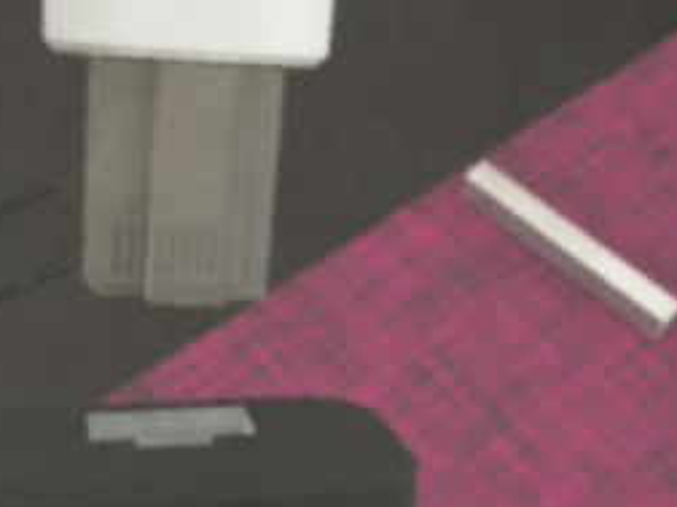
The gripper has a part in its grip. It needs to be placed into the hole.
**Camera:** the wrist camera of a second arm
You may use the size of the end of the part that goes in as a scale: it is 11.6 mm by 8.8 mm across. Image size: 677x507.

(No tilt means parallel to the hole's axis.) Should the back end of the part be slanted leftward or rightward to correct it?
It should be slanted leftward.
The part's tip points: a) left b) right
a
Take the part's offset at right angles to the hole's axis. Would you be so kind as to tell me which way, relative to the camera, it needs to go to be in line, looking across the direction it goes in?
Away from the camera
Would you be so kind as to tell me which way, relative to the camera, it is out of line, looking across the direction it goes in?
Toward the camera
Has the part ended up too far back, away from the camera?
No
